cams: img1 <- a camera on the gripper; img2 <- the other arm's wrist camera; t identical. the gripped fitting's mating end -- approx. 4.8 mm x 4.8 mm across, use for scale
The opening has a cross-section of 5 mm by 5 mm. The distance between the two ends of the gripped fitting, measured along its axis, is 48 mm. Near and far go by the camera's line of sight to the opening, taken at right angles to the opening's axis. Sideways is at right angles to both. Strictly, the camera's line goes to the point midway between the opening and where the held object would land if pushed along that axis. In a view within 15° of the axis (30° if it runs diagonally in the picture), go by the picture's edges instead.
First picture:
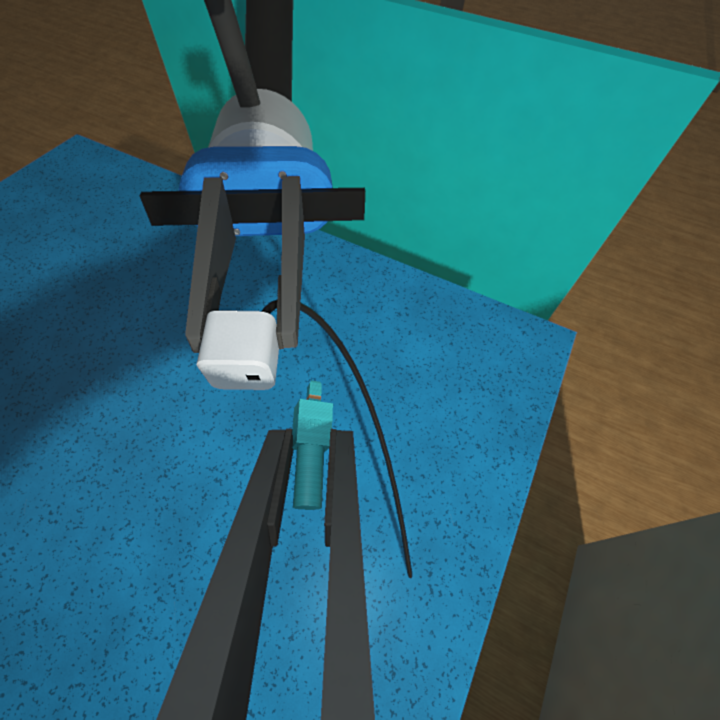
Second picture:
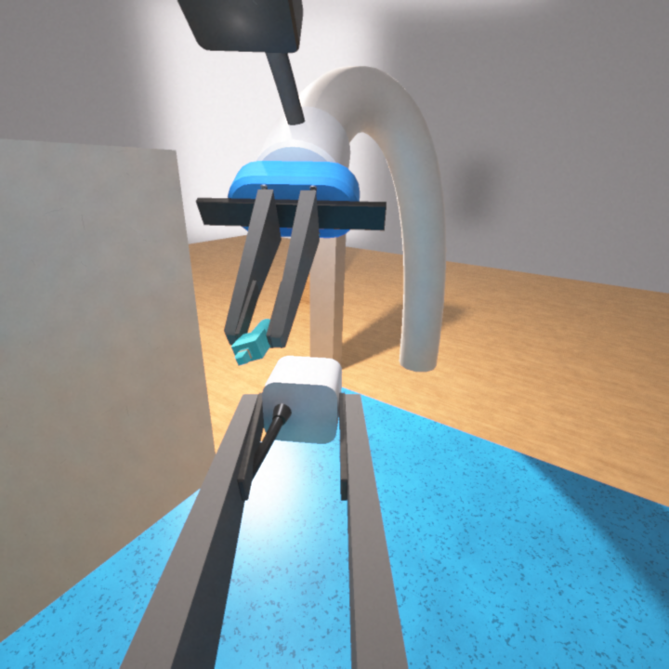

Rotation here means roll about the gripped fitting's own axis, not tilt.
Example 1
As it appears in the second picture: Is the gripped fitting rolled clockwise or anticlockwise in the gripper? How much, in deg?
Anticlockwise, 18.9°
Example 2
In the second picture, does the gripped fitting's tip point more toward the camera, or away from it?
Toward
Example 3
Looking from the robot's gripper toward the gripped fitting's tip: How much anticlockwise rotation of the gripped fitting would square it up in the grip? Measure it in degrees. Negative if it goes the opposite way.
18.9
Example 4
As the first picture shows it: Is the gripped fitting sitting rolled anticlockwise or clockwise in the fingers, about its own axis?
Clockwise
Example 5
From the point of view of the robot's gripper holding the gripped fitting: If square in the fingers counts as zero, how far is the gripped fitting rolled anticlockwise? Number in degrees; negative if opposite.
-18.9
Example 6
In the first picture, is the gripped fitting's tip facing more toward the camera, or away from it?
Away
